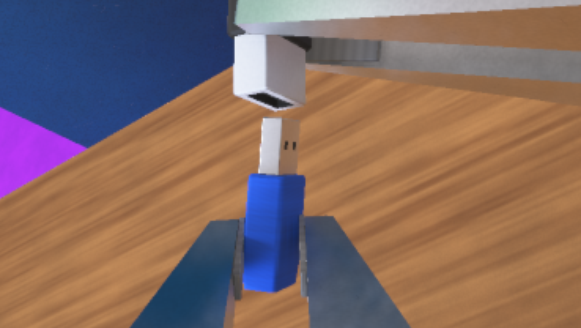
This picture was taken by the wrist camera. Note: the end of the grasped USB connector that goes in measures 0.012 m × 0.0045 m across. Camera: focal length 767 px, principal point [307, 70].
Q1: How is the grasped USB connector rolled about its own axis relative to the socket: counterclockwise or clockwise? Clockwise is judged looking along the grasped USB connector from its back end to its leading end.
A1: clockwise

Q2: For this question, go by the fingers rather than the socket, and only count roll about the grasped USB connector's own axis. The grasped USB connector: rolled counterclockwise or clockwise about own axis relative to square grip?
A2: counterclockwise

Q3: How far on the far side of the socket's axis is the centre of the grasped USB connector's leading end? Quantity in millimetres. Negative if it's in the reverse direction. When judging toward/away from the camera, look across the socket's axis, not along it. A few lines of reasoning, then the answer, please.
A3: Leading end at [282, 118], socket at [270, 100]
Gap along the axis ≈ 3.6 mm
Pushed straight in, it lands at [282, 102]
Its miss has a component of 2.1 px away from the camera
Scale that way ≈ 1.28 px/mm
Offset = 2.1 / 1.28 = 1.6 mm
Answer: 1.6

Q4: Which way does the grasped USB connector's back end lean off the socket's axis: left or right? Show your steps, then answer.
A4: Leading end at [282, 118]
30 mm back along its center line: [272, 259]
If it were straight, that would be at [283, 261]
The difference has a component of 10.8 px left
At about 4.81 px/mm, that's 10.8 / 4.81 = 2.2 mm
Its back end leans asin(2.2 / 30) = 4° that way, so its leading end points right
Answer: left

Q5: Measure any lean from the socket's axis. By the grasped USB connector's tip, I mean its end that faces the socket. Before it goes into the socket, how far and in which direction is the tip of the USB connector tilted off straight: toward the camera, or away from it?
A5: 13° toward the camera

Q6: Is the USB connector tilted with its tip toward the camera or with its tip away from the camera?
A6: It's tilted 13° with its tip toward the camera.

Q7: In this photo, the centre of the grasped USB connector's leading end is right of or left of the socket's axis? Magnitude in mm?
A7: right, 2.5 mm

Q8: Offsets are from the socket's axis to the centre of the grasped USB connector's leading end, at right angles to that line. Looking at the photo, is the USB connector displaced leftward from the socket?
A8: No

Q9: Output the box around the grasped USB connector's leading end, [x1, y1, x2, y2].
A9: [262, 116, 300, 120]

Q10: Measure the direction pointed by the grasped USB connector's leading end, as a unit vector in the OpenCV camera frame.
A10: [0.07, -0.99, 0.09]
